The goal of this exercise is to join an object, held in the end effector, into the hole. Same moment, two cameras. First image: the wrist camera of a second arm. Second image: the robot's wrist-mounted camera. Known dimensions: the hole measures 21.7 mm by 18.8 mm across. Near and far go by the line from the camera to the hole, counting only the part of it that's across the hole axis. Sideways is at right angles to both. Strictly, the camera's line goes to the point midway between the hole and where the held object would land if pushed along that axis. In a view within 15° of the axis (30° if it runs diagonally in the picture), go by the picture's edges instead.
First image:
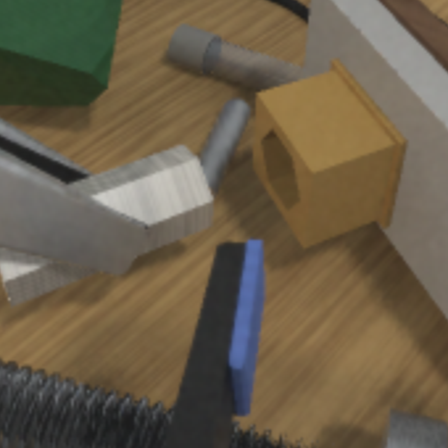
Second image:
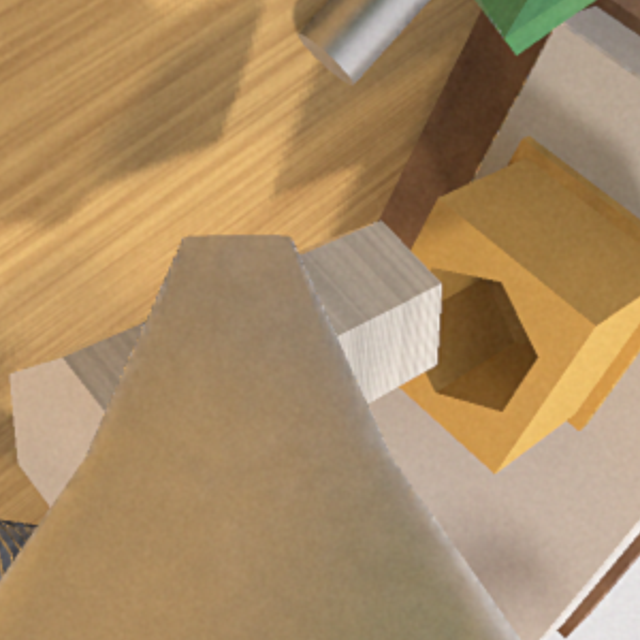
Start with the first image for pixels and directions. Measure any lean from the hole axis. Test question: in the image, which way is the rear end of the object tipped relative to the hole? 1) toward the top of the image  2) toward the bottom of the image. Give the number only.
2
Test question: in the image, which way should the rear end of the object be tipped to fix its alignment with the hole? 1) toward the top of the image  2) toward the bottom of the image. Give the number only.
1
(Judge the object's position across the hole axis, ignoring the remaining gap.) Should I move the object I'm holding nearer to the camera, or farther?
I should move it nearer.
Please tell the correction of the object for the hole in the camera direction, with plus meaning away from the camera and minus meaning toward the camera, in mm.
-11 mm
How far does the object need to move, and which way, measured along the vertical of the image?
3 mm toward the bottom
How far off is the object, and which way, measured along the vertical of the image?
3 mm toward the top
